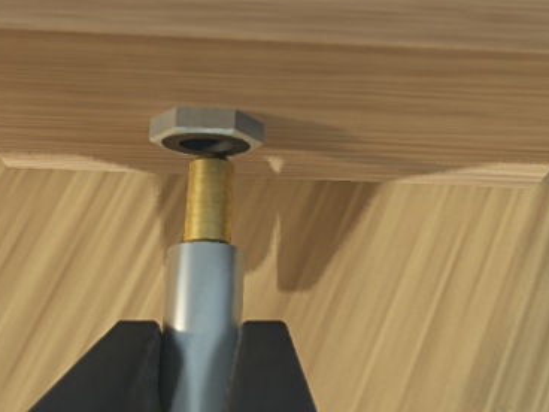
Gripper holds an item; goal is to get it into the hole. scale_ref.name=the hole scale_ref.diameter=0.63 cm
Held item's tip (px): (212, 158)
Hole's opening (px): (205, 144)
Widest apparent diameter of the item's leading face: 32 px
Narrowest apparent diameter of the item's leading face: 9 px
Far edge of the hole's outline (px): (205, 151)
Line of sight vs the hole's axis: 76°
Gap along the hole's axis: 0.3 mm
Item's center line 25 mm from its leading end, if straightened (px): (196, 381)
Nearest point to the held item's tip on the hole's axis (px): (205, 146)
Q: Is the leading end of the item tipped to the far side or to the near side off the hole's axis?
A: Far side
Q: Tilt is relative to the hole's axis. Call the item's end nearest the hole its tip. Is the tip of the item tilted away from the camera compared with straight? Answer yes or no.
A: yes
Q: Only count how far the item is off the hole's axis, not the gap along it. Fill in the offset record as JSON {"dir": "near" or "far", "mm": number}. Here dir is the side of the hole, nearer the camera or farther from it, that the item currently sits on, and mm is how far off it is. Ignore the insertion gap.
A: {"dir": "far", "mm": 5.6}
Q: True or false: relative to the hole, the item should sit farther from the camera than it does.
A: False
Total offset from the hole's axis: 5.7 mm
